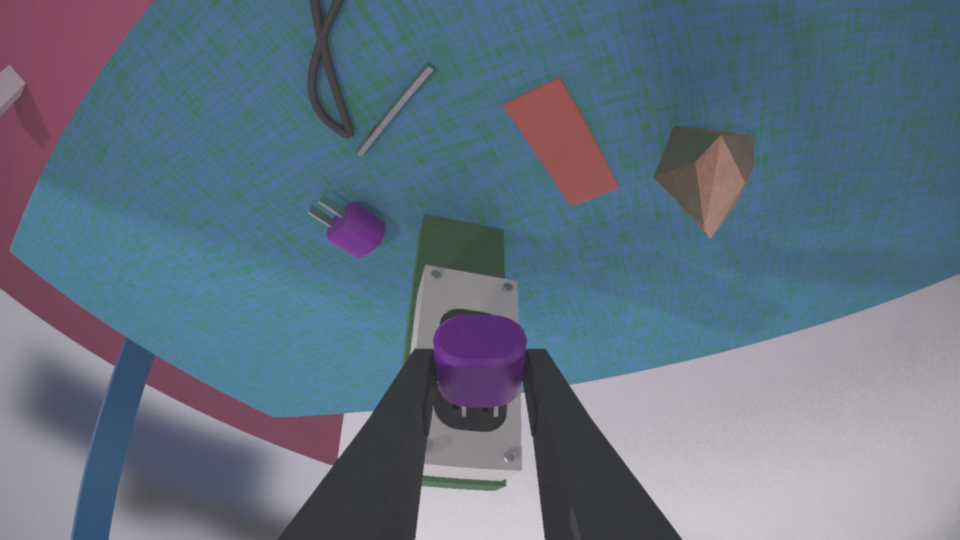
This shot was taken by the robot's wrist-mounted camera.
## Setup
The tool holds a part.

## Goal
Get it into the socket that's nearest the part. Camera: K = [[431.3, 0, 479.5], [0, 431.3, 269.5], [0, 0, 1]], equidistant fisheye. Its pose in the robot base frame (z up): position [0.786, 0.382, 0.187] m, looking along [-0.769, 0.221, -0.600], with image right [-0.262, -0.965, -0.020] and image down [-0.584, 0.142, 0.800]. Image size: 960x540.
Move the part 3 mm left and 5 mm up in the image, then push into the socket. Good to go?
No. Tilt the part's rear end 15° right and 15° down in the image, pivoting on its tip. Then make that move, and push it straight in.
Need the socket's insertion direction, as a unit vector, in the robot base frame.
[-0.86, 0.51, 0.00]
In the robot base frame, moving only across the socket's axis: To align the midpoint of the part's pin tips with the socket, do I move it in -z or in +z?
-z
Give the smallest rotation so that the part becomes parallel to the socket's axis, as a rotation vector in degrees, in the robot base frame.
[-7, -13, -15]
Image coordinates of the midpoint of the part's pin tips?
(479, 410)
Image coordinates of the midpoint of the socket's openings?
(471, 401)
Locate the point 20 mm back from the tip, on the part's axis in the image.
(479, 381)
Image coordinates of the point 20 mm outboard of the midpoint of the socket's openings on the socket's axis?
(484, 385)
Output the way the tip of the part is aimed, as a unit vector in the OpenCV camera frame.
[0.00, 0.78, 0.63]
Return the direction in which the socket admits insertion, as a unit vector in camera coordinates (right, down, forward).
[-0.26, 0.58, 0.77]
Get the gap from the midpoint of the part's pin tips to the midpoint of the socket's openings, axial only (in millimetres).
4 mm
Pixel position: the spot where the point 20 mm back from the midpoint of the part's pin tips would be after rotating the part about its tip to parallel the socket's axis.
(494, 394)
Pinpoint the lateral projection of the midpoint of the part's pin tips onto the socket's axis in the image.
(473, 398)
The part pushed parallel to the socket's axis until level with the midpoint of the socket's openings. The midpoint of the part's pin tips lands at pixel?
(477, 413)
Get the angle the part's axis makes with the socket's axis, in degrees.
21°
